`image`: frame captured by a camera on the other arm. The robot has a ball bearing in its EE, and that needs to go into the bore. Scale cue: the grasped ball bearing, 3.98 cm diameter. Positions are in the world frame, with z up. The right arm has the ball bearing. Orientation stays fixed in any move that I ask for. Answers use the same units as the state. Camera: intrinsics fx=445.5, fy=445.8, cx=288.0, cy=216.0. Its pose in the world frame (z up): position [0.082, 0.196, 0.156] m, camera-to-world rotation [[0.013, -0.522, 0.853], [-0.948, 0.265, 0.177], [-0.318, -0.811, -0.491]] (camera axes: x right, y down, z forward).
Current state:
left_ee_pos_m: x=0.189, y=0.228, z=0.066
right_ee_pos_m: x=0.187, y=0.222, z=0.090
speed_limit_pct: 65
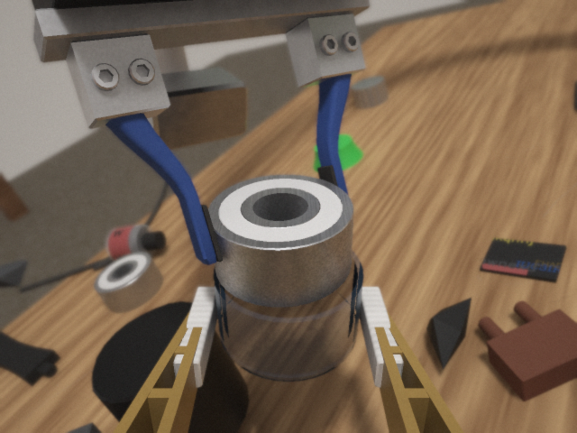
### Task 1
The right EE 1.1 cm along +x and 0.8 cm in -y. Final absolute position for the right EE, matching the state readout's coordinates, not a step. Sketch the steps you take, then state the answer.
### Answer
Now at x=0.187, y=0.222, z=0.090
Move by x=0.011, y=-0.008, z=0.000
x: 0.187 + 0.011 = 0.198
y: 0.222 - 0.008 = 0.214
z: 0.090 + 0.000 = 0.090
Answer: x=0.198, y=0.214, z=0.090
